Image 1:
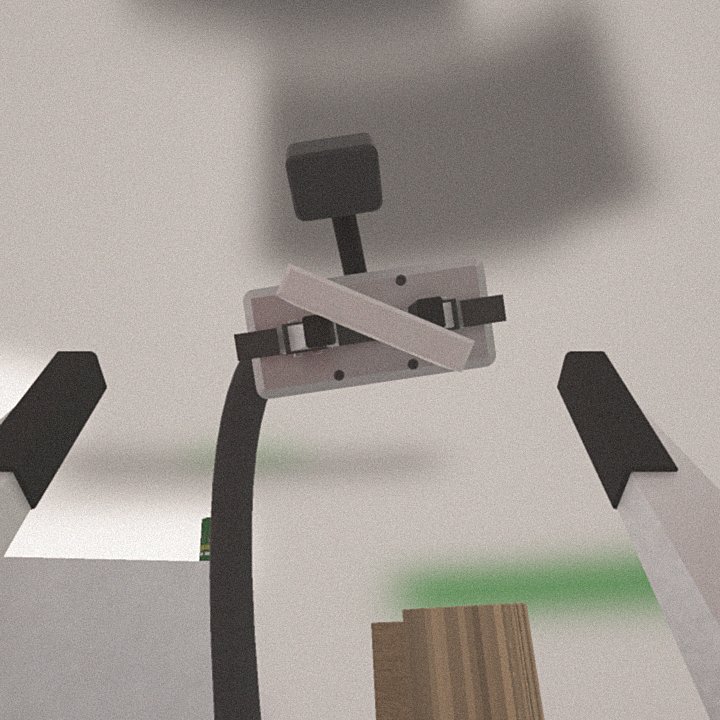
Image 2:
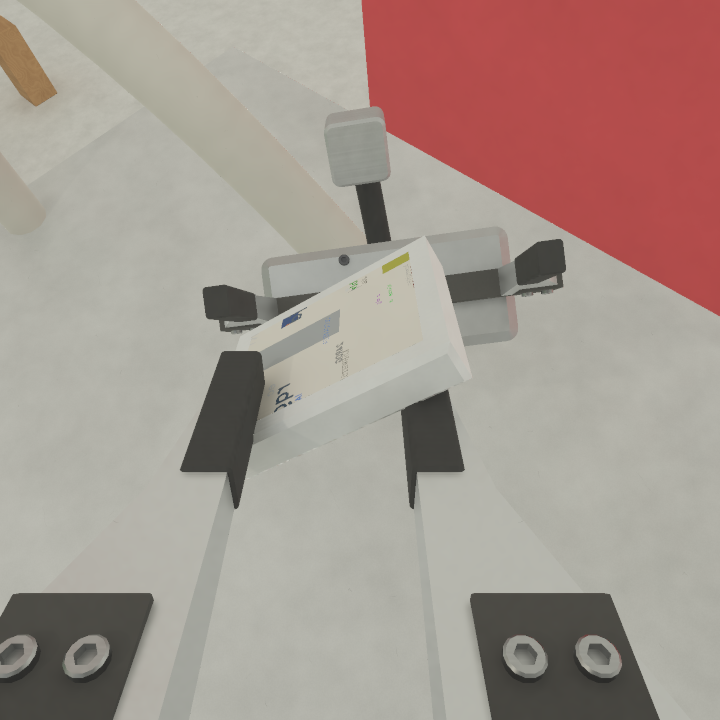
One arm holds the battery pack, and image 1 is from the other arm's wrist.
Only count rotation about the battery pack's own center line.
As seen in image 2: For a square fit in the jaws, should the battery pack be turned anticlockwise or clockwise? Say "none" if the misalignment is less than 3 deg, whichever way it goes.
clockwise

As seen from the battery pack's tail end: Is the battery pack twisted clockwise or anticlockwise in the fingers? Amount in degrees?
anticlockwise, 31 deg

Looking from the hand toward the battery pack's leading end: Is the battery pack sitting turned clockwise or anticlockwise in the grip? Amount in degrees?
anticlockwise, 31 deg

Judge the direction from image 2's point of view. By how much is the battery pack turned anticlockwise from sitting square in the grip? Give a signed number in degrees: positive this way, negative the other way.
31
